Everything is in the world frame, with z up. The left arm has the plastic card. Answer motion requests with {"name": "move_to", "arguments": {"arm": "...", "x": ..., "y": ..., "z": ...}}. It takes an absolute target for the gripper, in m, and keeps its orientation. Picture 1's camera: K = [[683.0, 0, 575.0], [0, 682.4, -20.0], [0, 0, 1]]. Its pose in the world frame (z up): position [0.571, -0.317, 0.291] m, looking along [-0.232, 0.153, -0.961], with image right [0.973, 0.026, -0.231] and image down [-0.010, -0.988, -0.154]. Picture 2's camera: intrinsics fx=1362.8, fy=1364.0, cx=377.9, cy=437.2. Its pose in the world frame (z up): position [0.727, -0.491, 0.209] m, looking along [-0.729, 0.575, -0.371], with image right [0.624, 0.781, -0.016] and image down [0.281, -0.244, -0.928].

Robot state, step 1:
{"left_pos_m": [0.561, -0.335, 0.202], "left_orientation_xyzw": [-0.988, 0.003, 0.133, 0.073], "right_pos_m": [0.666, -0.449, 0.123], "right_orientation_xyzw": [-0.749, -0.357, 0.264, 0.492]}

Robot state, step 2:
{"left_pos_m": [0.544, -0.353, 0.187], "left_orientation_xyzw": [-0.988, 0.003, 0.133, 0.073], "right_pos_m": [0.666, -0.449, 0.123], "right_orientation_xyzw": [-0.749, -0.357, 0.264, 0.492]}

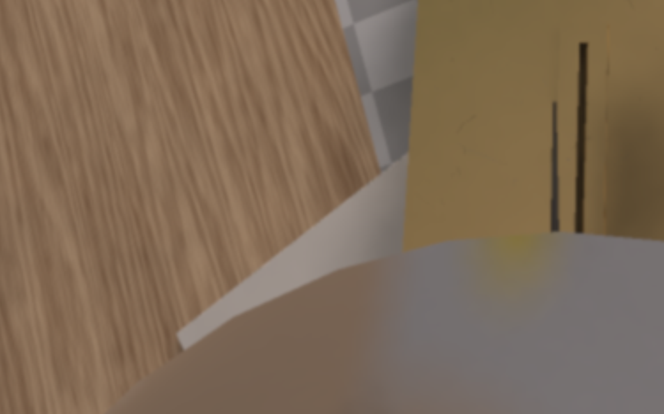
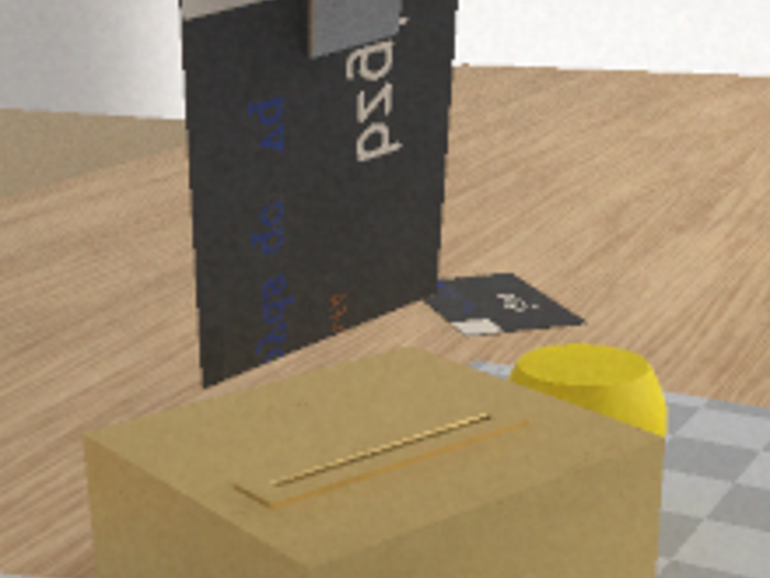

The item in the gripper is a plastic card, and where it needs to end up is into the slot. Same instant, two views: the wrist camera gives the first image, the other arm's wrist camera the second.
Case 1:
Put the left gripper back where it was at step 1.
{"name": "move_to", "arguments": {"arm": "left", "x": 0.561, "y": -0.335, "z": 0.202}}
